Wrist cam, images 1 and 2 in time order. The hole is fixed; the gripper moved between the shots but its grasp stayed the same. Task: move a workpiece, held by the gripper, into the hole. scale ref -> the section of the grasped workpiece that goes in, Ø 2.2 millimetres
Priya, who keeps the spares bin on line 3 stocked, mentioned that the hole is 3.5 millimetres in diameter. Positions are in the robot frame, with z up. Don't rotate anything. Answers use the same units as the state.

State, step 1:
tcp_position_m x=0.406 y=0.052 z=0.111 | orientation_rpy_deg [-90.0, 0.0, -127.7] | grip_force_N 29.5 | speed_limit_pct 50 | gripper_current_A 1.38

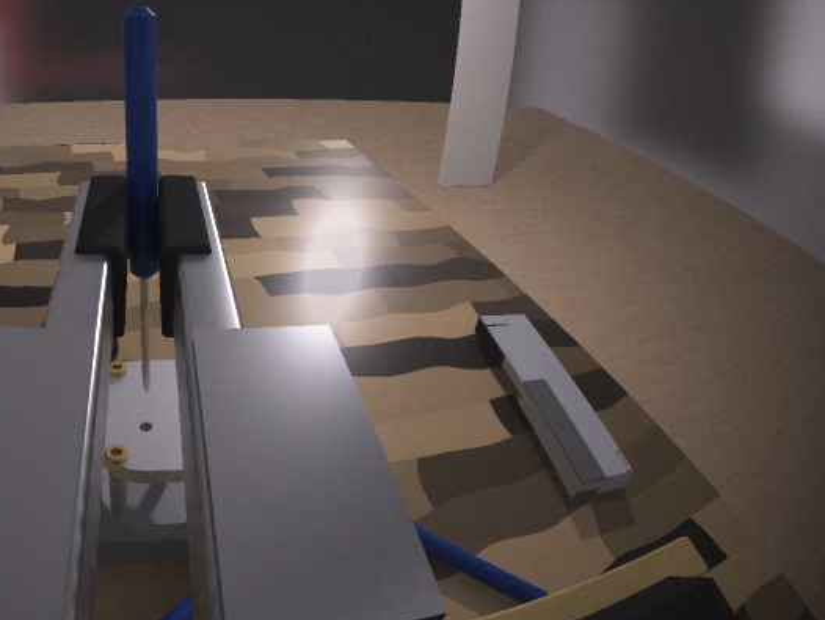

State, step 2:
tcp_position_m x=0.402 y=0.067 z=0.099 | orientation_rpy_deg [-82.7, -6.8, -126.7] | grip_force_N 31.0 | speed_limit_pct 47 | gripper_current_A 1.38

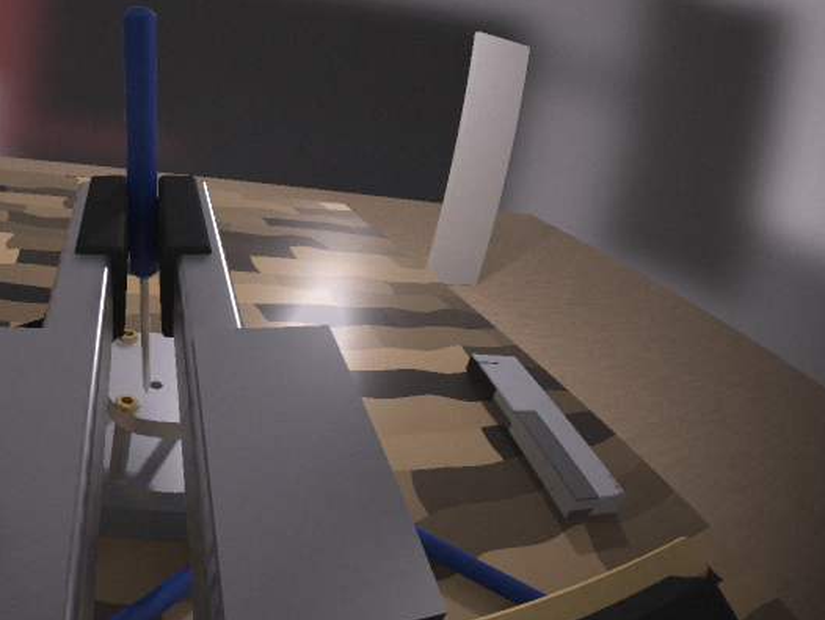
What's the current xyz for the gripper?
x=0.402 y=0.067 z=0.099
